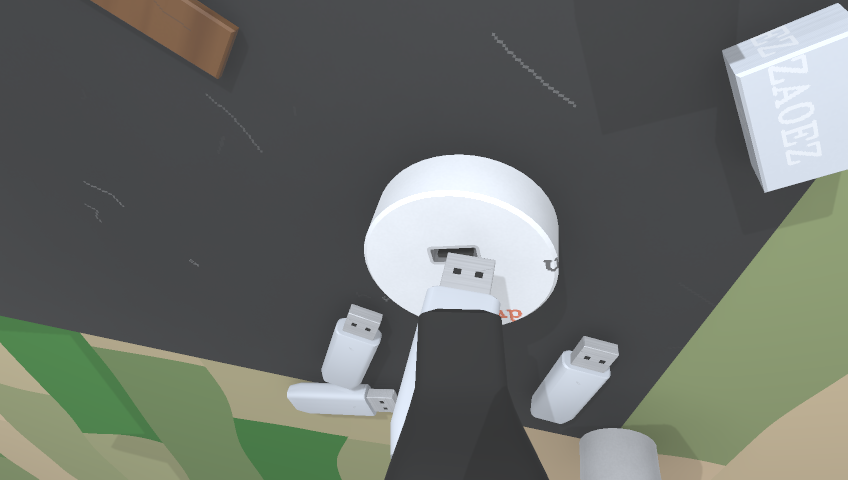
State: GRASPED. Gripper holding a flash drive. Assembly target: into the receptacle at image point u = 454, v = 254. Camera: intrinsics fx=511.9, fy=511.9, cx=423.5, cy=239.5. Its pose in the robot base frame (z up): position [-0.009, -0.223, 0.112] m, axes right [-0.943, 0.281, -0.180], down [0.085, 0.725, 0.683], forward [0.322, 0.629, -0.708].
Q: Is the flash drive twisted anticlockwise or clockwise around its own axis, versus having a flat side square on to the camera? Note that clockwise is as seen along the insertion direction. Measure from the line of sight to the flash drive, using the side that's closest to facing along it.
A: anticlockwise
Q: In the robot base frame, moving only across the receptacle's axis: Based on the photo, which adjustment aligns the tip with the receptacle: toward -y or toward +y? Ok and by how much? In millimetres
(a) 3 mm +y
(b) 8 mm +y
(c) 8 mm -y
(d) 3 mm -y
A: a
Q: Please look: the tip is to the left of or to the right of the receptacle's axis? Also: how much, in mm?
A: right, 5 mm
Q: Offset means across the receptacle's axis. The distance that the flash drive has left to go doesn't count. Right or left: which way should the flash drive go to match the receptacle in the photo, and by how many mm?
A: Left, 5 mm
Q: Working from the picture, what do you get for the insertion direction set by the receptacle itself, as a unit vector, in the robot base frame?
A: [0.00, 0.00, -1.00]
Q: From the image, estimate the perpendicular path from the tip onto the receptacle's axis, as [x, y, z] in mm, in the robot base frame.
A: [6.1, 2.9, 0.0]
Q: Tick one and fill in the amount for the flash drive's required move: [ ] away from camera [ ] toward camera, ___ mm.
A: Away from camera, 5 mm
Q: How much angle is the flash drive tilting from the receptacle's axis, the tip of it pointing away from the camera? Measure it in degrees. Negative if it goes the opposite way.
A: -4
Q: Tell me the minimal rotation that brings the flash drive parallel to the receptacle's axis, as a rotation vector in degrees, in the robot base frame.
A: [3, -3, 0]
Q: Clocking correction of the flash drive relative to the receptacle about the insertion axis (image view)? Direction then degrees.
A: CCW 13 deg
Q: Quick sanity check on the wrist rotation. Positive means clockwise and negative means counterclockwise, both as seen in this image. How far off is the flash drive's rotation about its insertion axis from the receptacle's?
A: 13°
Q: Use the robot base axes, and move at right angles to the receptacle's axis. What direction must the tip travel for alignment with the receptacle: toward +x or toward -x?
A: +x
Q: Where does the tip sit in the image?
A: (471, 261)
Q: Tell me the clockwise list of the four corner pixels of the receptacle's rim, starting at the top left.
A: (429, 249), (475, 247), (478, 260), (433, 262)
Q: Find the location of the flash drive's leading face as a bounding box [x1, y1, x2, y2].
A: [447, 251, 495, 270]
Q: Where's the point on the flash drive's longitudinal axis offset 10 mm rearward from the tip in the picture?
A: (464, 292)
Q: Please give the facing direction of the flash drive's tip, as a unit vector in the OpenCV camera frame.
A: [0.22, -0.72, 0.66]
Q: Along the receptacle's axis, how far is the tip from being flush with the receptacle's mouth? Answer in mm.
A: 6 mm
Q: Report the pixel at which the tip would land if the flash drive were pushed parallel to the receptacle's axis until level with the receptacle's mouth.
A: (473, 245)
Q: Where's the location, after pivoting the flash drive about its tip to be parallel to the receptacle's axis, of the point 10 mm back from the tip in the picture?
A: (466, 291)
